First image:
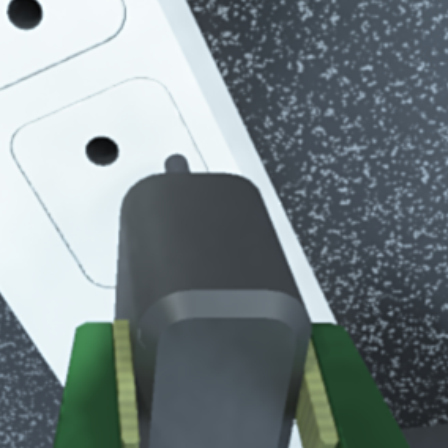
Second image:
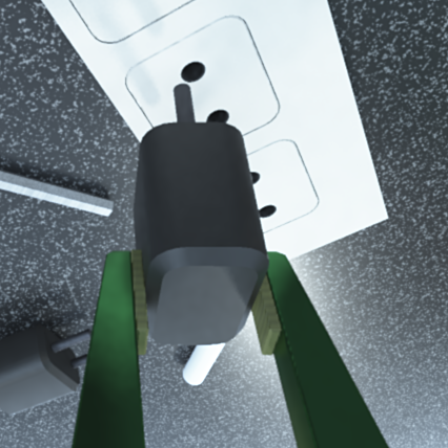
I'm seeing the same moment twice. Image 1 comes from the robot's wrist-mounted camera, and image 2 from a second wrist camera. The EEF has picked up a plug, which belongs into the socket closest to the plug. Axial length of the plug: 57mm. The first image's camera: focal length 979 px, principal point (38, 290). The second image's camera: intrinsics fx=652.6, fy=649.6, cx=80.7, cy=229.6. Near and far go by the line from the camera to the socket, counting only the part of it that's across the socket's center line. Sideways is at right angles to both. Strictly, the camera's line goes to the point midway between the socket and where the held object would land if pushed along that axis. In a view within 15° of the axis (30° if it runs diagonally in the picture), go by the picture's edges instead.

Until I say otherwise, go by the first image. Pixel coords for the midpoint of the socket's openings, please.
(124, 191)

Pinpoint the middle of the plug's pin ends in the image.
(171, 208)

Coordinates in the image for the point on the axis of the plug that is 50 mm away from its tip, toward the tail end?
(210, 377)

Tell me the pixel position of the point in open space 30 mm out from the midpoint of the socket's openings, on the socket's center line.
(108, 281)

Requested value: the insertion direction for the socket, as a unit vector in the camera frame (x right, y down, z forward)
[0.16, -0.59, 0.79]

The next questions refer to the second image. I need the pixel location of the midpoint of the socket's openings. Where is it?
(205, 96)

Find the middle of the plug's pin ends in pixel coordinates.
(177, 117)

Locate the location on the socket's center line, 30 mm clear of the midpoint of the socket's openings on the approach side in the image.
(240, 175)

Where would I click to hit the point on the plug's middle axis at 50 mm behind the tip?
(197, 278)

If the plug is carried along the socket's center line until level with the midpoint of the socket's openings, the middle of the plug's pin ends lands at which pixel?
(171, 101)

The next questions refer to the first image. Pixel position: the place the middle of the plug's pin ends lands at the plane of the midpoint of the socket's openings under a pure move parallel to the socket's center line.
(173, 191)

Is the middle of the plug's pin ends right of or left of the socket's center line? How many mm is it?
right, 9.3 mm

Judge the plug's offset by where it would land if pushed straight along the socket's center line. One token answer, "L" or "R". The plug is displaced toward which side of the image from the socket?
R

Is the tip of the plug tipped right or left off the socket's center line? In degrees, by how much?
left, 9°

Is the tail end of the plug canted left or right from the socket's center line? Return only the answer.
right

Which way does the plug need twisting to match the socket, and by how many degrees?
Counterclockwise, 29°

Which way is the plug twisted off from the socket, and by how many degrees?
Clockwise, 29°

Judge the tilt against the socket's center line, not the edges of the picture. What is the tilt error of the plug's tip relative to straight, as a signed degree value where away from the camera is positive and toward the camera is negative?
+3°

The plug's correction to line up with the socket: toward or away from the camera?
Away

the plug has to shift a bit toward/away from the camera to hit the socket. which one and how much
away, 1.2 mm
